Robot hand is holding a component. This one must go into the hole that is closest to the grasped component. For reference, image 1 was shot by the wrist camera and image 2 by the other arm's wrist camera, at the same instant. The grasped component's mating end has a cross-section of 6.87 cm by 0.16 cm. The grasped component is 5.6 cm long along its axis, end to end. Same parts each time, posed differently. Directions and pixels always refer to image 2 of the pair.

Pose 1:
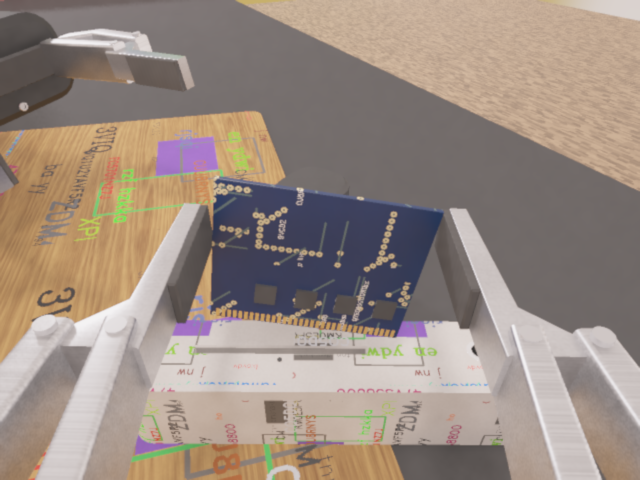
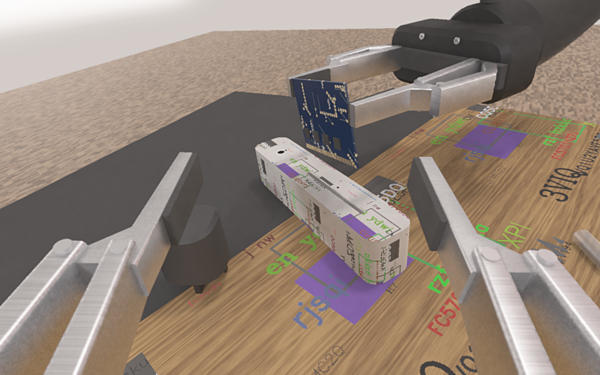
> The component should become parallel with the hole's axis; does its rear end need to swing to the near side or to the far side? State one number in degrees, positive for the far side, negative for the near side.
-6.4
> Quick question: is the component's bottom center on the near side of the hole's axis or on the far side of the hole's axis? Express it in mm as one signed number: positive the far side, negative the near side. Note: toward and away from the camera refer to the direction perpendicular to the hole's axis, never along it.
12
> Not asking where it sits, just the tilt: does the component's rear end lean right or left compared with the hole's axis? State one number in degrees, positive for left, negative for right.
6.1
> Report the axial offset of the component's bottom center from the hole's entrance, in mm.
22

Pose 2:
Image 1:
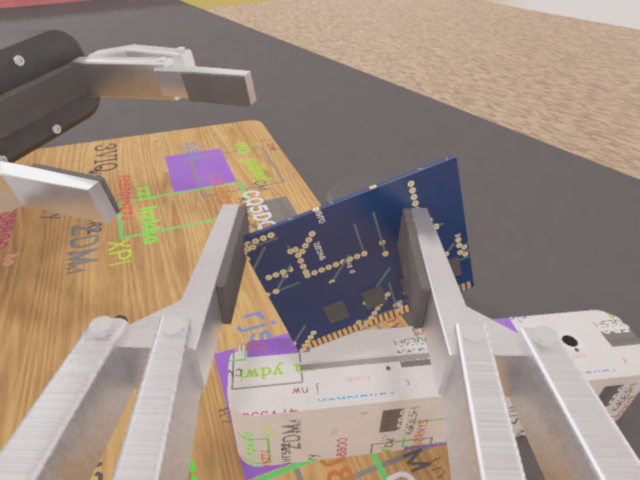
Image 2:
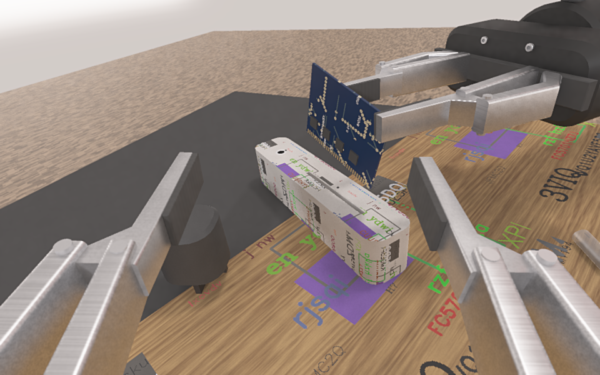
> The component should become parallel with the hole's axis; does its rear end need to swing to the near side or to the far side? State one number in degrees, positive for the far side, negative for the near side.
15.5
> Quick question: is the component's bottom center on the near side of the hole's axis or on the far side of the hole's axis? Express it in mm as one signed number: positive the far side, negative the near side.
-1
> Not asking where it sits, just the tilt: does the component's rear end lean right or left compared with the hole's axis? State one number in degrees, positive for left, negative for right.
-9.6
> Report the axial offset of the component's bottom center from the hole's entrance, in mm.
27

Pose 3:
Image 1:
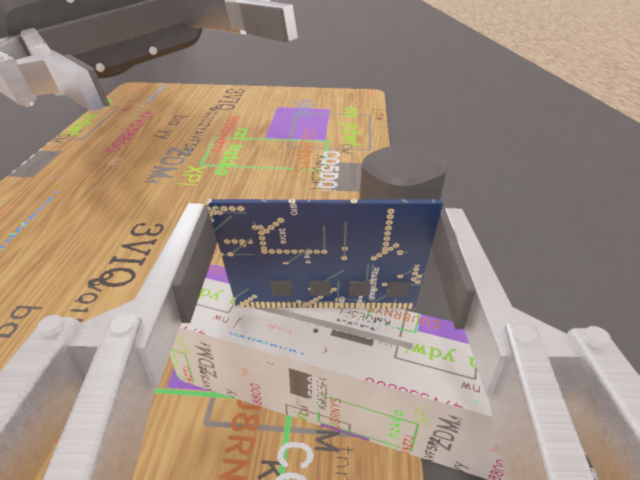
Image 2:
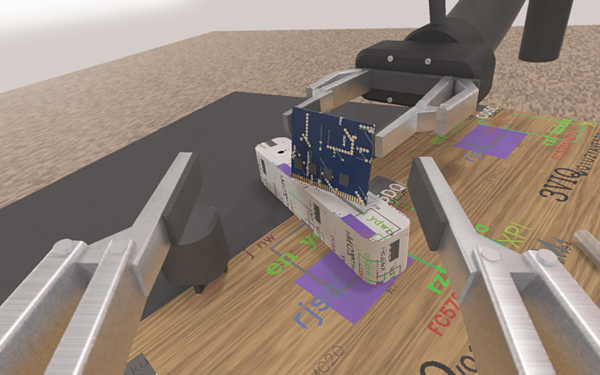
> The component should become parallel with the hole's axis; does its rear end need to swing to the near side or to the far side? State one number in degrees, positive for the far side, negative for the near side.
-7.6
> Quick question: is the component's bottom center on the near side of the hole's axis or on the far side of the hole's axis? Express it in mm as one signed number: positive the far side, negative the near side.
-3
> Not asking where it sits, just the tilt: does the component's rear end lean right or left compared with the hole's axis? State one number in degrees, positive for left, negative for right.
-7.2
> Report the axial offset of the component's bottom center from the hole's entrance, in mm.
2
